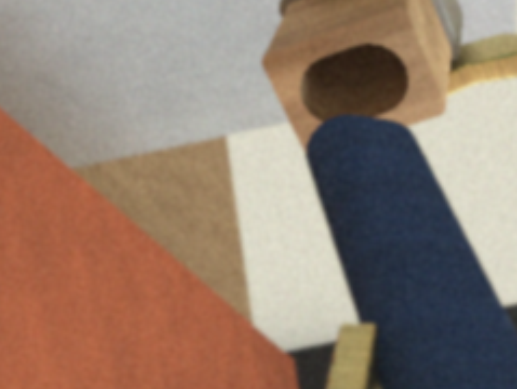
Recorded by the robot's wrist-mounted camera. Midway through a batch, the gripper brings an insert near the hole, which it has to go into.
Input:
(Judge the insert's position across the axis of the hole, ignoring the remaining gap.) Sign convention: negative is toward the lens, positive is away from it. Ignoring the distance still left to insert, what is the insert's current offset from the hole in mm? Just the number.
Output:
4.1
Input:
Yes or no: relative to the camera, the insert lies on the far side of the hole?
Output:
Yes
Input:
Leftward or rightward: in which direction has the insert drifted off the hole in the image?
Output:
Rightward
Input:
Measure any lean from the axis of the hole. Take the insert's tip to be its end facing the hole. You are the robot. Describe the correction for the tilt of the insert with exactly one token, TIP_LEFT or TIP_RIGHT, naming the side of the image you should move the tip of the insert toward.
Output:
TIP_RIGHT
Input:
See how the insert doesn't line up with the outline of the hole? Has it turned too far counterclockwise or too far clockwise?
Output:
clockwise
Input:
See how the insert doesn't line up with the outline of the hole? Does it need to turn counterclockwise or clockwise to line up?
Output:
counterclockwise
